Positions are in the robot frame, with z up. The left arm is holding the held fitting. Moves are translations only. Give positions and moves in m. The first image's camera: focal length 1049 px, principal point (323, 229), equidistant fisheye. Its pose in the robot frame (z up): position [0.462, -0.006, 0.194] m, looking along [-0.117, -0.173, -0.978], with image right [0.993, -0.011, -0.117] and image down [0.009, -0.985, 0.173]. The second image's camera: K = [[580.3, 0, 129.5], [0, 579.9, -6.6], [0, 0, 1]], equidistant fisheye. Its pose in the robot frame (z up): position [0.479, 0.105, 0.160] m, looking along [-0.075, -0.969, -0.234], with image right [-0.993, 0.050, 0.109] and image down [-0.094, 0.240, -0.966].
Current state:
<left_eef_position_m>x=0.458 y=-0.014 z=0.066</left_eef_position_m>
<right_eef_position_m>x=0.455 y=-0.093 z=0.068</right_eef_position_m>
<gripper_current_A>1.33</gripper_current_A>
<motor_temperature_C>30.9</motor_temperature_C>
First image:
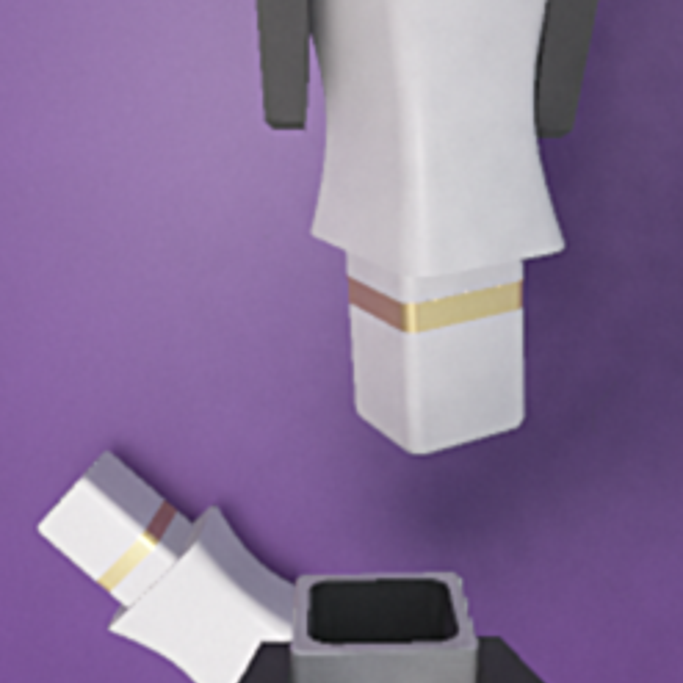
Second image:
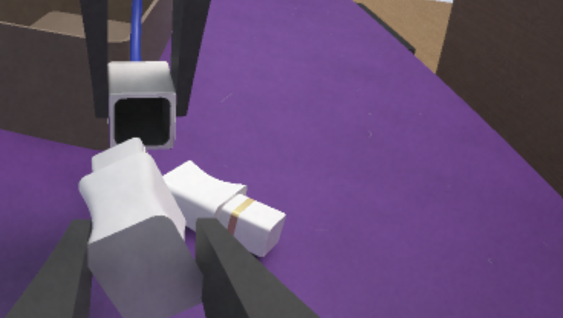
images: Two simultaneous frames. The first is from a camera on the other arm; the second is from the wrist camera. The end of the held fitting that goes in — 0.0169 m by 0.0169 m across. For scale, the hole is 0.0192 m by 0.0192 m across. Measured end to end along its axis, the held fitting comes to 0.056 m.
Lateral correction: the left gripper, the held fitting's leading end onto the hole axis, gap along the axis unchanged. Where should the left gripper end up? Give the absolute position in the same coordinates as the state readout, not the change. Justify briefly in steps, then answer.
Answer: Now at x=0.458 y=-0.014 z=0.066
Move by x=-0.007 y=0.000 z=0.001
x: 0.458 - 0.007 = 0.451
y: -0.014 + 0.000 = -0.014
z: 0.066 + 0.001 = 0.067
Answer: x=0.451 y=-0.014 z=0.067
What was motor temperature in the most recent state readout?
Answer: 30.9 C
